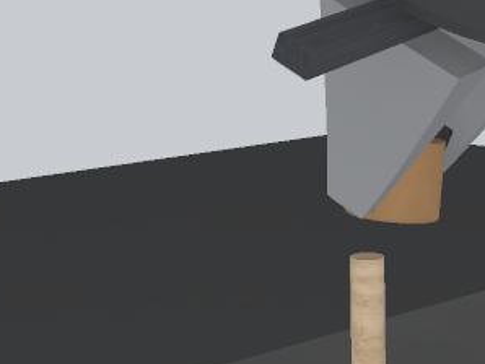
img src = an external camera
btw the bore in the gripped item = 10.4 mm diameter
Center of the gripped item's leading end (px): (391, 214)
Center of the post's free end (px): (367, 256)
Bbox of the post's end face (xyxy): [350, 252, 384, 260]
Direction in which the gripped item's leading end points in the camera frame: [-0.08, 1.00, 0.04]
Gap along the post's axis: 7 mm
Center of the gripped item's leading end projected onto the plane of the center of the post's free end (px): (391, 246)
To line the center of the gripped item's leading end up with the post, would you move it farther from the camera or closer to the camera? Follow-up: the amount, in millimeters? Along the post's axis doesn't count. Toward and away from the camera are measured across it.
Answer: Closer, 9 mm
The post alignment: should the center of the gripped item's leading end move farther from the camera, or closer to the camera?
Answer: Closer
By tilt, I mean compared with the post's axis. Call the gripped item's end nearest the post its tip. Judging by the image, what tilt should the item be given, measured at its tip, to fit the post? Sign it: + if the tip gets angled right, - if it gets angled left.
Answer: 6°
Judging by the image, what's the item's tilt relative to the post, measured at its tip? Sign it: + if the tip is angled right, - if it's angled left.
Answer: -6°
